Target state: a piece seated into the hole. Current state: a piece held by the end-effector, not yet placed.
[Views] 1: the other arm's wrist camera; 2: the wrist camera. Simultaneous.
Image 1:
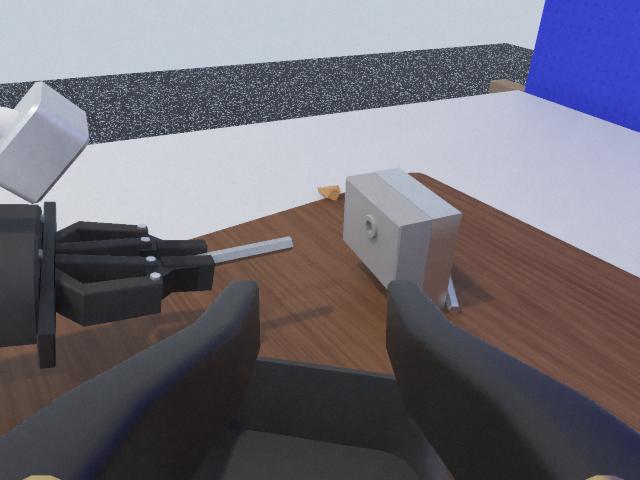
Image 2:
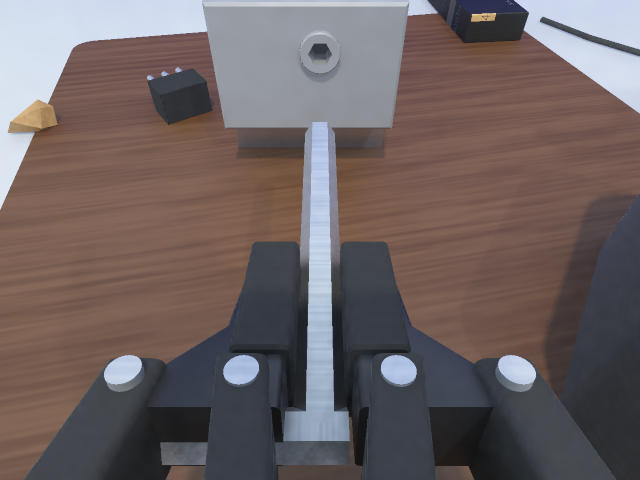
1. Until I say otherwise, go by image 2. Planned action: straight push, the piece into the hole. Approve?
Yes. It's lined up and straight, so push it straight in.
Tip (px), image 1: x=291, y=243
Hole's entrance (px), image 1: x=368, y=227
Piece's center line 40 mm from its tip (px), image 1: x=222, y=257
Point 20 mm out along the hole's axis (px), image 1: x=338, y=233
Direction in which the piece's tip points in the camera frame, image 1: [0.92, -0.19, 0.35]
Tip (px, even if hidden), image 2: x=320, y=132
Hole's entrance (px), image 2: x=320, y=54
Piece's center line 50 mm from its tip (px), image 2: x=320, y=274
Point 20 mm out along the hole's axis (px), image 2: x=320, y=80
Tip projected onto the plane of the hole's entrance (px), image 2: x=319, y=54
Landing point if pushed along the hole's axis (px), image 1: x=368, y=227
